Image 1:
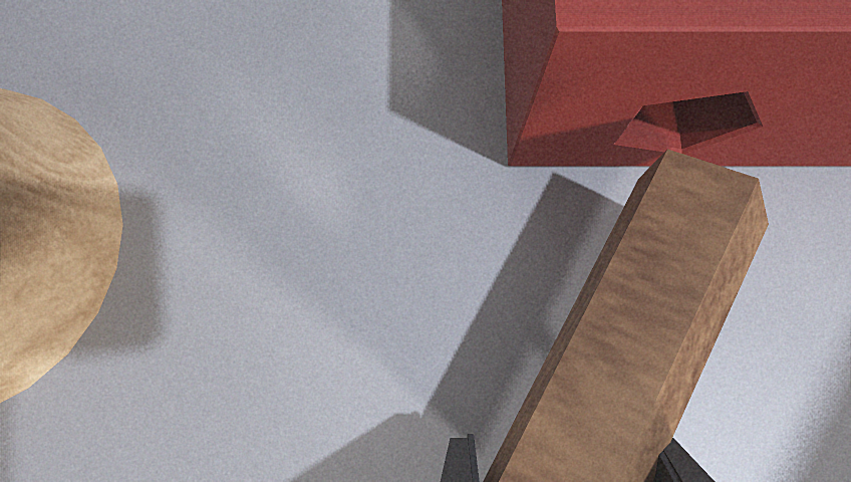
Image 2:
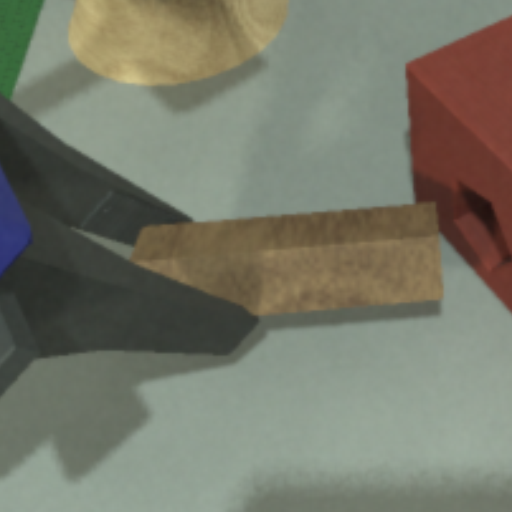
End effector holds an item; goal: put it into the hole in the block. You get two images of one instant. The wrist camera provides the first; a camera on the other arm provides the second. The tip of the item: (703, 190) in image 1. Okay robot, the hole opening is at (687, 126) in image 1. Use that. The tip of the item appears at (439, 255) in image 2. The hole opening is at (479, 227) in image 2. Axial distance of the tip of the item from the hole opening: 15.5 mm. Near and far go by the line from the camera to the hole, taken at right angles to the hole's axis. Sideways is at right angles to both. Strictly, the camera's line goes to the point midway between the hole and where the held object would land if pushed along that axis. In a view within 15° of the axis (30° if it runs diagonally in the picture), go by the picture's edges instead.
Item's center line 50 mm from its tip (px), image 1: (605, 393)
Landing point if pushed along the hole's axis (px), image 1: (695, 126)

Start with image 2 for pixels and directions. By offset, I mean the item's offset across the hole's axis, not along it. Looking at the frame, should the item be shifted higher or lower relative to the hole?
Higher

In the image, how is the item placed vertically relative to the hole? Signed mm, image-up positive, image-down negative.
-1.4 mm

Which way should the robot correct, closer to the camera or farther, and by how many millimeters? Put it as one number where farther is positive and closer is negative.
+1.1 mm

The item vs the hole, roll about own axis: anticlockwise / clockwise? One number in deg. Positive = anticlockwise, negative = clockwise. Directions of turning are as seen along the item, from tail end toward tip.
0

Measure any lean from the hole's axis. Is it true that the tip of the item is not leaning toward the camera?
No

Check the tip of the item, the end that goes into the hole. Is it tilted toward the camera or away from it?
Toward the camera
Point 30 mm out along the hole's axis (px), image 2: (393, 274)
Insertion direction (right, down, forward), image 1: [0.00, -0.97, 0.25]
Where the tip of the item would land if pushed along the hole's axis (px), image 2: (483, 230)
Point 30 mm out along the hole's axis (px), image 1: (702, 254)

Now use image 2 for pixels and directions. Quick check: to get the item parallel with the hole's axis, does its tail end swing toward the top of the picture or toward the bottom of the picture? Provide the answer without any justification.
Down

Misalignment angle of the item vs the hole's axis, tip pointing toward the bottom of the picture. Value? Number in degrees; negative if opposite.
24

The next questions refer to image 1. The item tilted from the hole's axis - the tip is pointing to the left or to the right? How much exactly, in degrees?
Right, 27°

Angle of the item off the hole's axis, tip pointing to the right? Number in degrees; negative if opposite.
27
